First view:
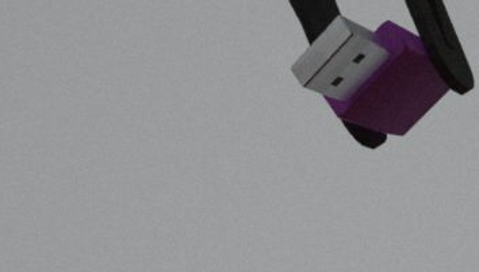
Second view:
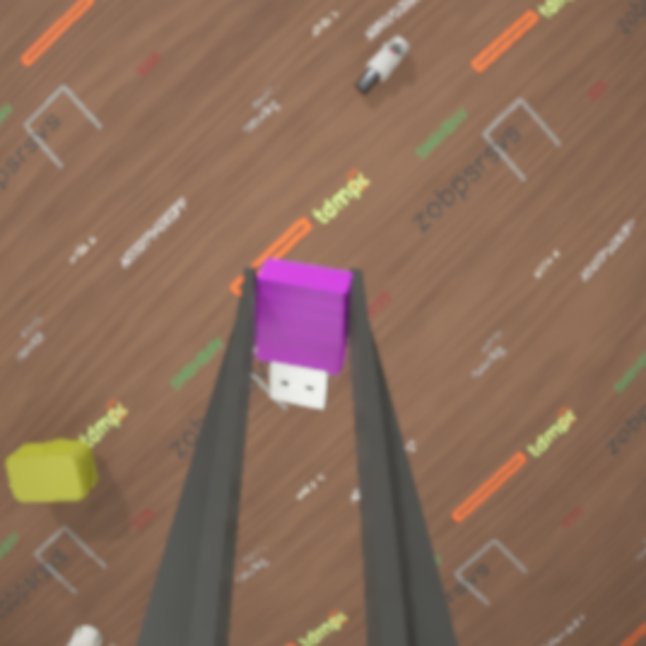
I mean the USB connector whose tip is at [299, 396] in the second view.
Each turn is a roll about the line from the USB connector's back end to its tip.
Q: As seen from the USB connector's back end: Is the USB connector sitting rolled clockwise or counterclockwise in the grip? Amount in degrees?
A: clockwise, 13°
